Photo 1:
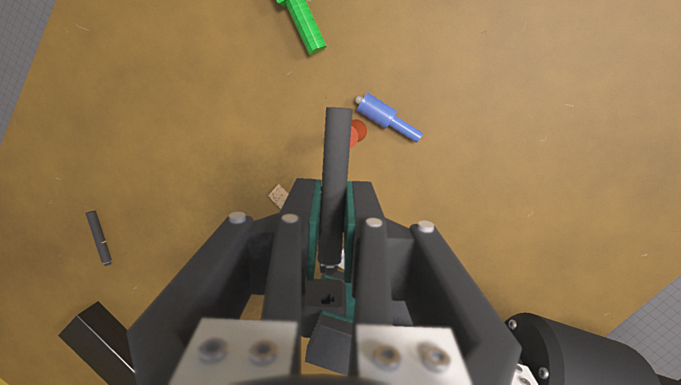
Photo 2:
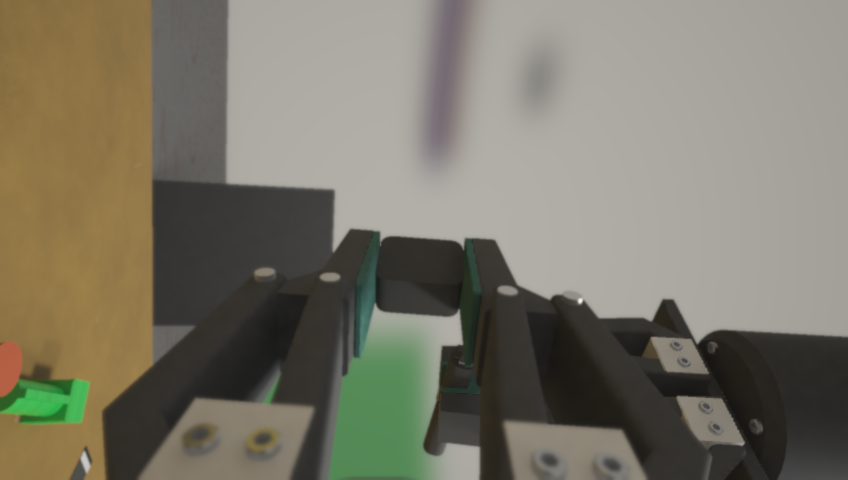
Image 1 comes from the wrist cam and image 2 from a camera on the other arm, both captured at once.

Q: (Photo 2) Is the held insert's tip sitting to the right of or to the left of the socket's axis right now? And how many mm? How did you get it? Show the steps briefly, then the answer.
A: Tip at (466, 349), socket at (433, 298)
Gap along the axis ≈ 23.8 mm
Pushed straight in, it lands at (475, 303)
Its miss has a component of 42.2 px to the right
Scale that way ≈ 3.03 px/mm
Offset = 42.2 / 3.03 = 13.9 mm
Answer: right, 13.9 mm
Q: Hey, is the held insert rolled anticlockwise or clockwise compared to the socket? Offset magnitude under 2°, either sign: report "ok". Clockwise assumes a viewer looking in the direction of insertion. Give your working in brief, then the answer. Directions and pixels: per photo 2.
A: Across its tip, its midline runs from (457, 346) to (476, 352)
Matched to the socket, that would run from (457, 348) to (476, 351)
So it's rolled about 10° anticlockwise
Answer: anticlockwise
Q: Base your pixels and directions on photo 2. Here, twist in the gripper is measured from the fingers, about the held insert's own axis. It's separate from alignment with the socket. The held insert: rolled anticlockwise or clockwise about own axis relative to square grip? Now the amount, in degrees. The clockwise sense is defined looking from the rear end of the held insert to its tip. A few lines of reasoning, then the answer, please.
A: Across its tip, its midline runs from (457, 346) to (476, 352)
Square in the fingers, that would run from (457, 348) to (476, 351)
So it's rolled about 10° anticlockwise
Answer: anticlockwise, 10°
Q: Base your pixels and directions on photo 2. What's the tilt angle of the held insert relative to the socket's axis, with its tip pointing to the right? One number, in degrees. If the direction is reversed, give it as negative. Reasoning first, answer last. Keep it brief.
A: Tip at (466, 349)
50 mm back along its center line: (440, 425)
If it were straight, that would be at (453, 425)
The difference has a component of 12.2 px to the left
At about 2.36 px/mm, that's 12.2 / 2.36 = 5.2 mm
Its rear end leans asin(5.2 / 50) = 6° that way, so its tip points to the right
Answer: 6
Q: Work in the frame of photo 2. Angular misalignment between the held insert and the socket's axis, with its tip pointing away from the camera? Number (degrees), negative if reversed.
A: 1
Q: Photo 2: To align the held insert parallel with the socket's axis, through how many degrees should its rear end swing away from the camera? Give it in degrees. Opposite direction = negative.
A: 1
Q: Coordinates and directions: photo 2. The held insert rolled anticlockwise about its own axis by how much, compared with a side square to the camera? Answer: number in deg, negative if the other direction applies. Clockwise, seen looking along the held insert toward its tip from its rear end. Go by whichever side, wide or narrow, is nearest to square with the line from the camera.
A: -6
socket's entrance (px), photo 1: (325, 298)
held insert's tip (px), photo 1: (328, 271)
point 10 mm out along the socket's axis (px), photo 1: (326, 280)
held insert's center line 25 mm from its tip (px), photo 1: (332, 213)
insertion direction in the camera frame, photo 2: [0.06, -0.79, -0.61]
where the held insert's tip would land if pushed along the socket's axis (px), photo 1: (325, 318)
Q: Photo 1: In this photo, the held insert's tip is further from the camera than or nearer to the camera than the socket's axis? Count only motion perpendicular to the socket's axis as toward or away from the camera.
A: nearer
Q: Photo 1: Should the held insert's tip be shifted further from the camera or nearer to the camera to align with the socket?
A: further
